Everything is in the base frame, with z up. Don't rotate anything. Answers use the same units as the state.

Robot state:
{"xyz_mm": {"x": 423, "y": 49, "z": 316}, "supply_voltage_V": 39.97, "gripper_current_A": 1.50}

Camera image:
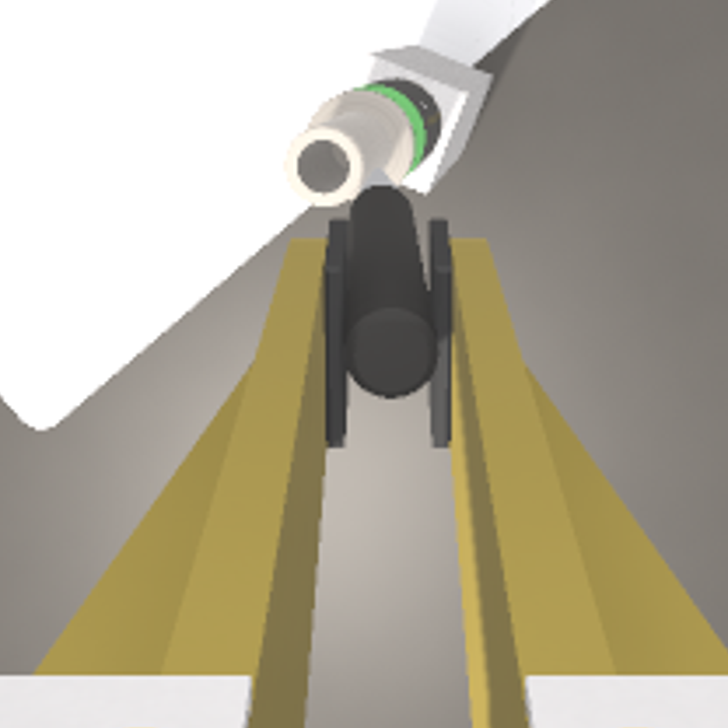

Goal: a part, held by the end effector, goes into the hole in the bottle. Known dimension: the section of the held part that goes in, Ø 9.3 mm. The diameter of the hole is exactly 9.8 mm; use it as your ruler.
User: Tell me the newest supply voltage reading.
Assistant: 39.97 V
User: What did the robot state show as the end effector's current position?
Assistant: {"x": 423, "y": 49, "z": 316}
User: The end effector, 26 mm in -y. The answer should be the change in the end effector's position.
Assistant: {"x": 0, "y": -26, "z": 0}
